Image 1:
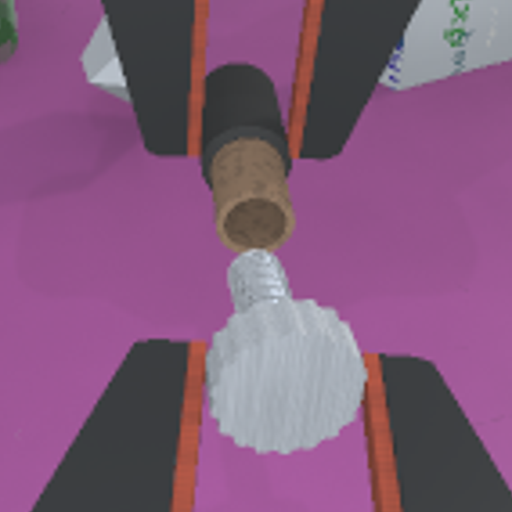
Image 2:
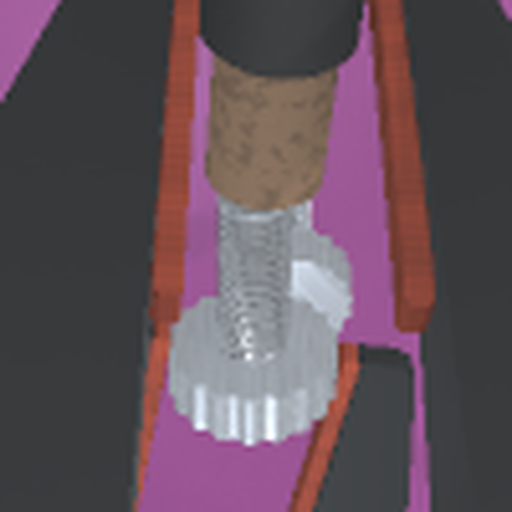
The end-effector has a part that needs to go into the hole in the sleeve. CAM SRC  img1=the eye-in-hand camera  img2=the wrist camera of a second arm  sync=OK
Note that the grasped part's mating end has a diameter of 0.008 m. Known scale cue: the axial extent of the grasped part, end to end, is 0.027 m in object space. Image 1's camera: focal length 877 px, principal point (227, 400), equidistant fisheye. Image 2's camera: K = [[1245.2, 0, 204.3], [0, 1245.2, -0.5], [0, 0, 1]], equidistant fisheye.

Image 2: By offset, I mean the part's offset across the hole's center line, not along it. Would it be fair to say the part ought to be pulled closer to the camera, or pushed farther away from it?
pulled
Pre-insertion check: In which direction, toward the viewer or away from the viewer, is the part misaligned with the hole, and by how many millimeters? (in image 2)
Away from the viewer, 4 mm
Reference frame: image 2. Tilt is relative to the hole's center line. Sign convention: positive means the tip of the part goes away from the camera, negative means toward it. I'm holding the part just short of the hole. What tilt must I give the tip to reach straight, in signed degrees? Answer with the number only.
-5
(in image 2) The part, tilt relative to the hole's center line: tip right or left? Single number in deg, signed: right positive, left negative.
-4
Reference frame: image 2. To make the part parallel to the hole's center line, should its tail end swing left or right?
Left
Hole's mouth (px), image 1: (255, 224)
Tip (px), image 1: (254, 272)
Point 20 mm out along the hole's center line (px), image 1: (268, 314)
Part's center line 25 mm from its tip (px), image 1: (287, 385)
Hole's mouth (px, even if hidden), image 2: (264, 171)
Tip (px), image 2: (255, 194)
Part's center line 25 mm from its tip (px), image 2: (252, 372)
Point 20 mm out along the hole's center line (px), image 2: (248, 314)
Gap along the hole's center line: 0.6 cm
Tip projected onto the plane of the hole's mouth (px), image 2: (260, 146)
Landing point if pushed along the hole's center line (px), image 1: (251, 245)
